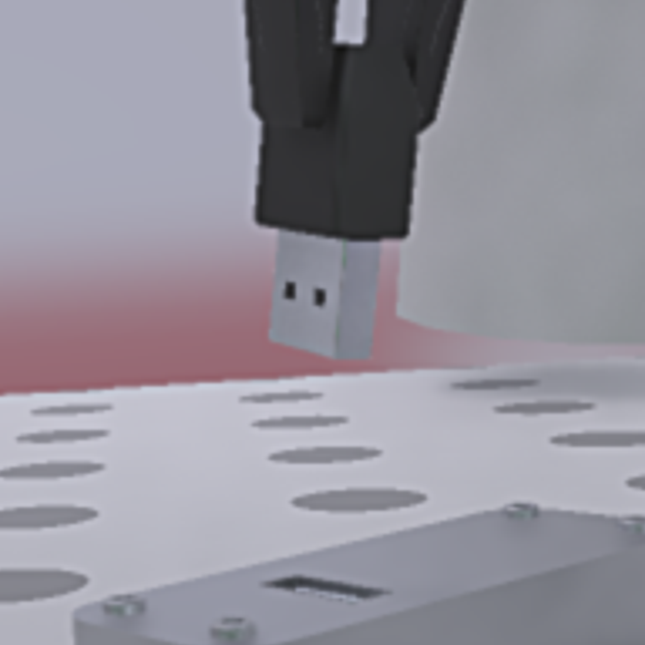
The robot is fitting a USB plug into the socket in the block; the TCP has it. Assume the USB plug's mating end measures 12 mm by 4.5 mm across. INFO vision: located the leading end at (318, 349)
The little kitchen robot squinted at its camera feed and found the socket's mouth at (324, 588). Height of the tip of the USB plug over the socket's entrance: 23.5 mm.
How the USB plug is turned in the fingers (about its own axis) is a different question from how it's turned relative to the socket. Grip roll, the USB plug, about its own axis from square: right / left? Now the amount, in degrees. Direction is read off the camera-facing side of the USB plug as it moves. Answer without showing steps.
0°
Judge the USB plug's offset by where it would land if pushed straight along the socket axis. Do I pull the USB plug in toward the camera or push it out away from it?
Pull it in toward the camera, 5.3 mm.
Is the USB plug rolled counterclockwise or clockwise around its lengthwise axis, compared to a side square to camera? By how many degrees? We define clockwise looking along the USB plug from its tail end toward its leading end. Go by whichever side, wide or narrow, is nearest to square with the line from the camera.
Counterclockwise, 35°
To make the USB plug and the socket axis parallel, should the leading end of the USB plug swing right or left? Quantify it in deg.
Right, 8°
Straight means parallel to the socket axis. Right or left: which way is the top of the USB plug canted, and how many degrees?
Right, 8 degrees
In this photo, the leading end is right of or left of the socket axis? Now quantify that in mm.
Right, 0.9 mm
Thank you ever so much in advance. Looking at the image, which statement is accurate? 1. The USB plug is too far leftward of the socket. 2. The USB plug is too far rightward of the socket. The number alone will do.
2
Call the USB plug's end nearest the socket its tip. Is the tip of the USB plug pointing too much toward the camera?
No
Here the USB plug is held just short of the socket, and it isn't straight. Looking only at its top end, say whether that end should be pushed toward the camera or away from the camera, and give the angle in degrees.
Away from the camera, 3°
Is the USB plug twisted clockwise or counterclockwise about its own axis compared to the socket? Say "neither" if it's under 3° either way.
Clockwise
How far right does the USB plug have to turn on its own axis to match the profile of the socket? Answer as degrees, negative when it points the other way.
+12
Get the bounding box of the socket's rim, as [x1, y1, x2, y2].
[260, 576, 390, 601]
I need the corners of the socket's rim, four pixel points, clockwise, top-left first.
(260, 584), (296, 576), (390, 592), (353, 601)
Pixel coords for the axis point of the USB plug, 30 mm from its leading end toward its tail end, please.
(344, 53)
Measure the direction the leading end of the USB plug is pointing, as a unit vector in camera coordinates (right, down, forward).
[-0.06, 0.99, 0.13]
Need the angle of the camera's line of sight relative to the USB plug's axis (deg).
82°
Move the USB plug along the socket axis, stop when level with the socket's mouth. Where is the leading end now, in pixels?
(332, 576)
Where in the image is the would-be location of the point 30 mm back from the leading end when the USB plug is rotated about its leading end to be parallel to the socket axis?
(300, 55)
